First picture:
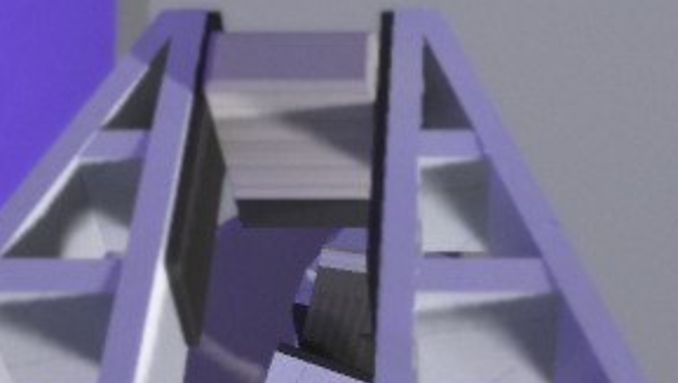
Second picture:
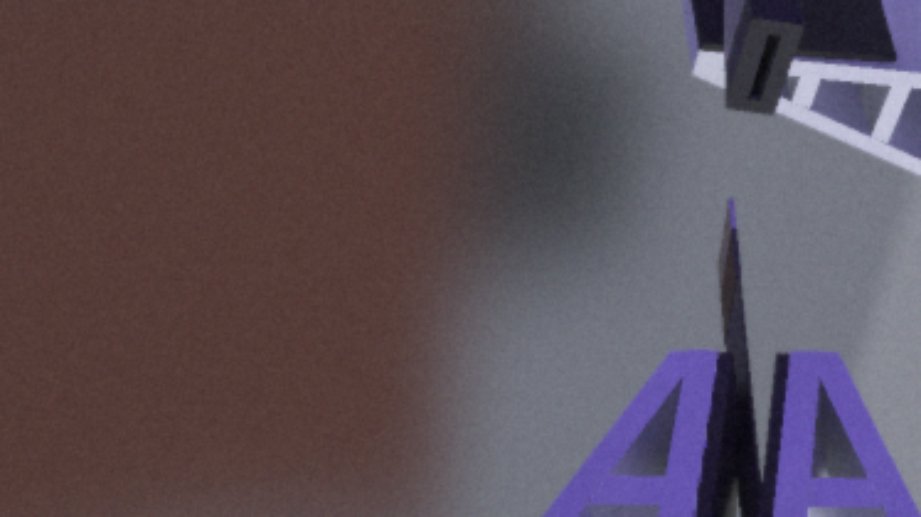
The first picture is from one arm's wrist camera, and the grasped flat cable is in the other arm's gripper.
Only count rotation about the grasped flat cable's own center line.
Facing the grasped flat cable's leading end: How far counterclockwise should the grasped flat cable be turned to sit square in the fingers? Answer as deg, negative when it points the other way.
-11
